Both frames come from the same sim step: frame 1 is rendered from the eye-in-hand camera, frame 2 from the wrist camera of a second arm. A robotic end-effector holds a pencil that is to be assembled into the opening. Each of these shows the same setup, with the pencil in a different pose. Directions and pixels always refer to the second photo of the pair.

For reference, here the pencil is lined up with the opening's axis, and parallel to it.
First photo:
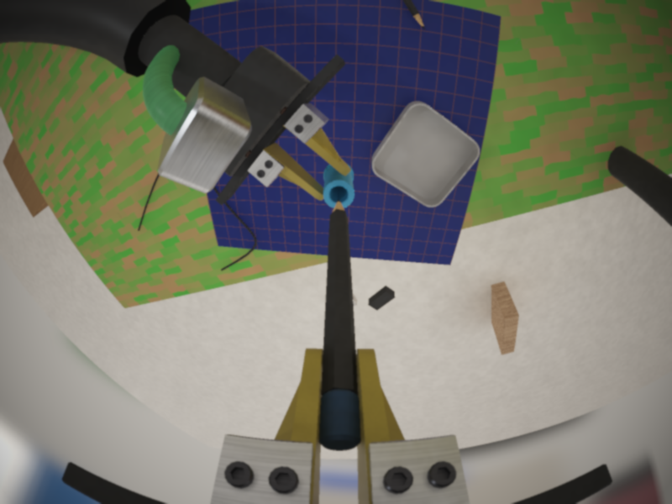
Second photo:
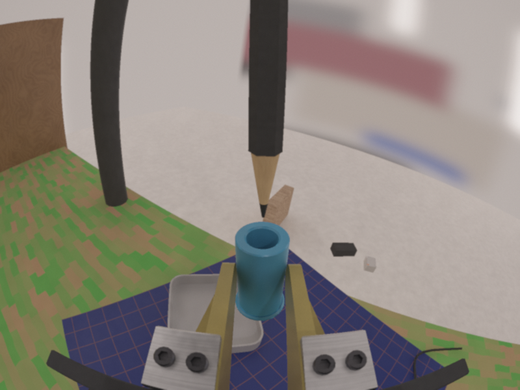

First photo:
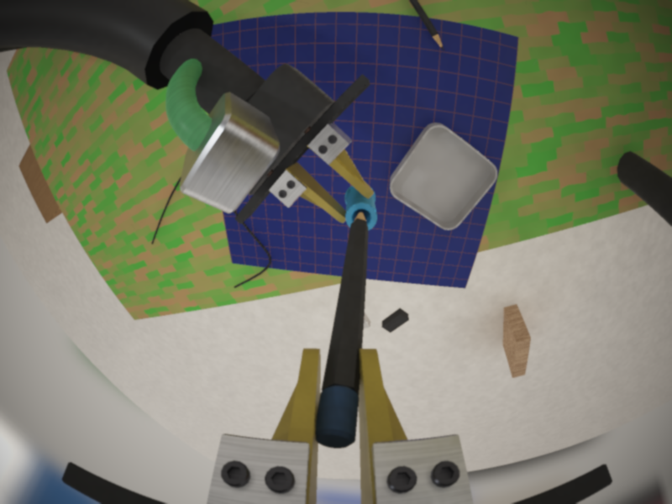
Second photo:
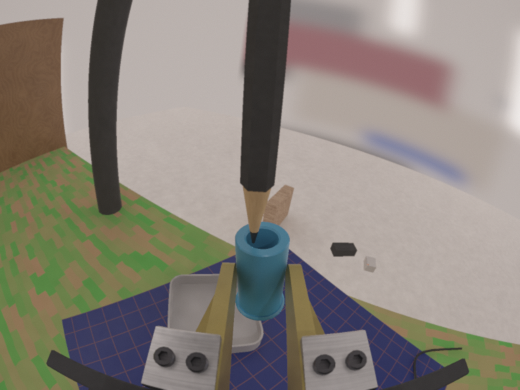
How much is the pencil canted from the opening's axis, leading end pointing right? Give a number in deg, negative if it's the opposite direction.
-3
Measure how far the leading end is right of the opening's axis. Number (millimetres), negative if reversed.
-3.1
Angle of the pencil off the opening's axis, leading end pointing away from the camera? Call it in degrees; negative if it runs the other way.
+2
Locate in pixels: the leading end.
(253, 242)
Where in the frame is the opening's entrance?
(262, 236)

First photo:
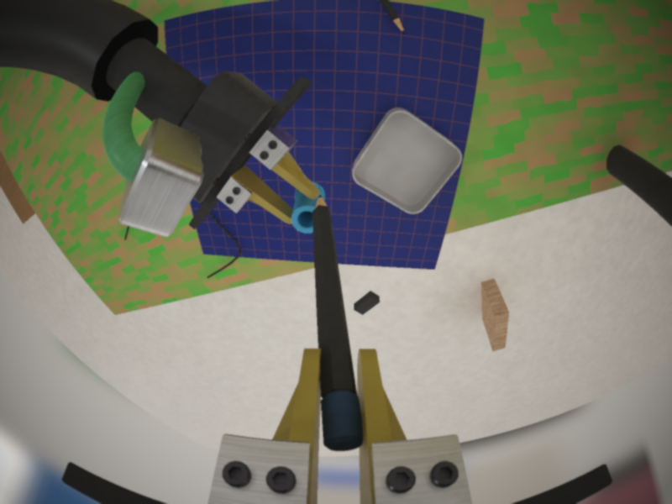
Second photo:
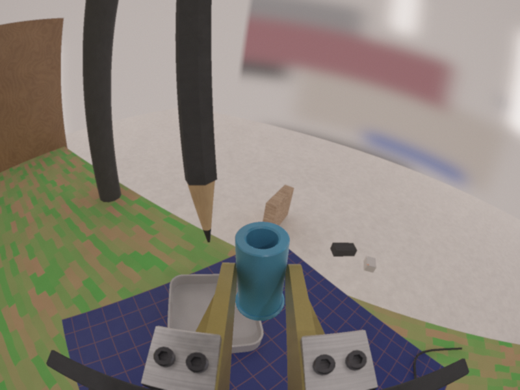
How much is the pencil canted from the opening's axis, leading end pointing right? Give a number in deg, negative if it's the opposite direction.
+1
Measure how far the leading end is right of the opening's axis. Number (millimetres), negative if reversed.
-18.2
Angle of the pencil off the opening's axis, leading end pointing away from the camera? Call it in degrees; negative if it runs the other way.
-3
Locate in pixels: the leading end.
(208, 241)
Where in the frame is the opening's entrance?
(262, 236)

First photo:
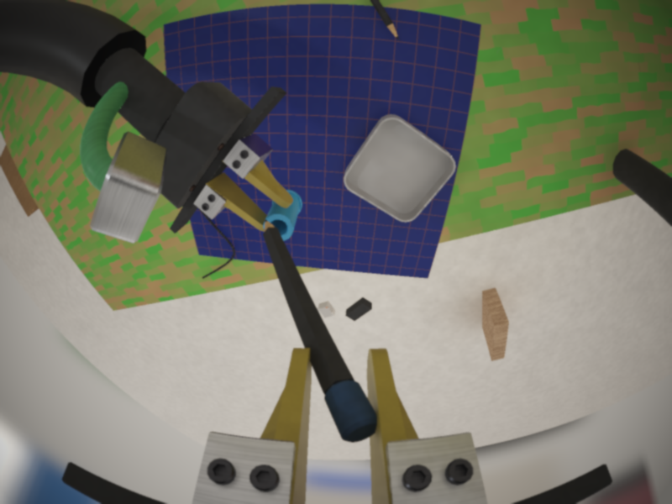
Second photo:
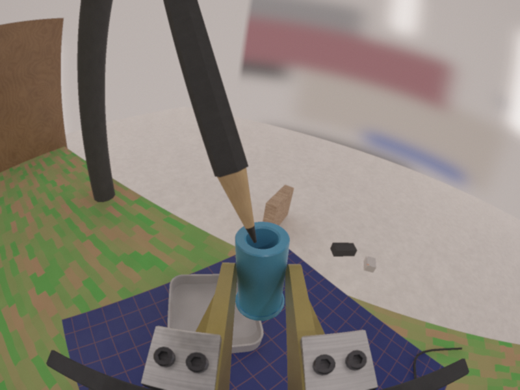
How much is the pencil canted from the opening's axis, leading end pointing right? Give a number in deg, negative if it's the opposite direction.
+18
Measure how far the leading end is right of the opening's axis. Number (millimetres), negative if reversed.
-2.3
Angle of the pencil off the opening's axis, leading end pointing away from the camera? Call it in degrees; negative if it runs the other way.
-12
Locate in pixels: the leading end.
(255, 242)
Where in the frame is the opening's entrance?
(262, 236)

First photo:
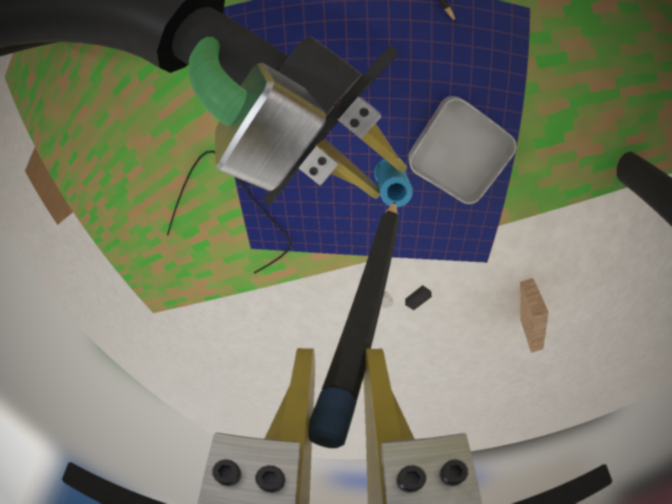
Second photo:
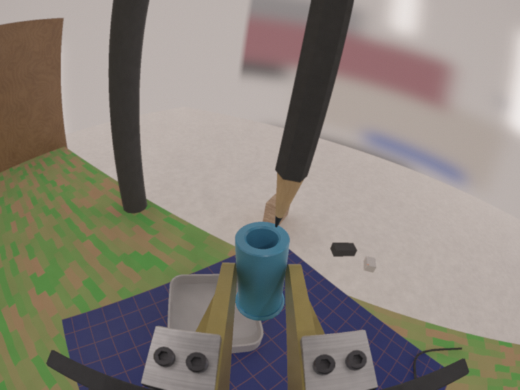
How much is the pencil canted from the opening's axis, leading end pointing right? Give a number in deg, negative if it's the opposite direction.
-8
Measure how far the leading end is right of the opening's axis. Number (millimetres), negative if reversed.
+4.5
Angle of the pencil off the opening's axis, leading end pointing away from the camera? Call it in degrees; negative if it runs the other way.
+9
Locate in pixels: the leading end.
(276, 226)
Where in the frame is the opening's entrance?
(262, 236)

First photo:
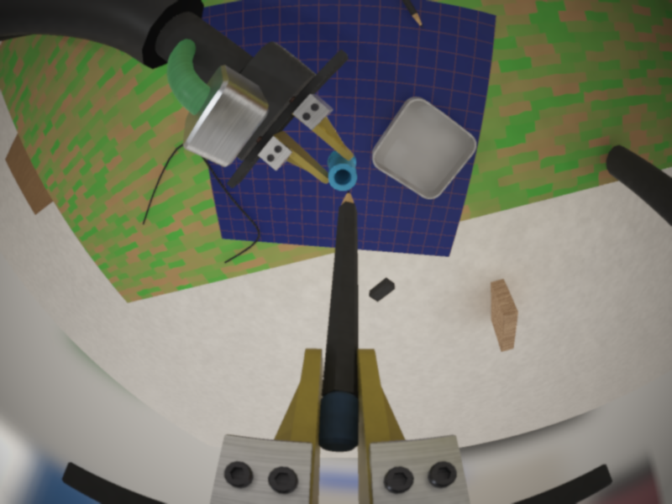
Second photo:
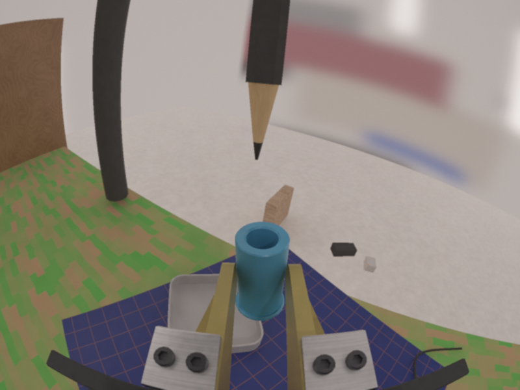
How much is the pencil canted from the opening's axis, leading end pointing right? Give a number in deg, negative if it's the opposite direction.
-4
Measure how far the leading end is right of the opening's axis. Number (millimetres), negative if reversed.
-2.5
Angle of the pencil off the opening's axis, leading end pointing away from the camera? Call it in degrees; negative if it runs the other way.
0
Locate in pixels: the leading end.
(256, 159)
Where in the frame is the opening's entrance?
(262, 236)
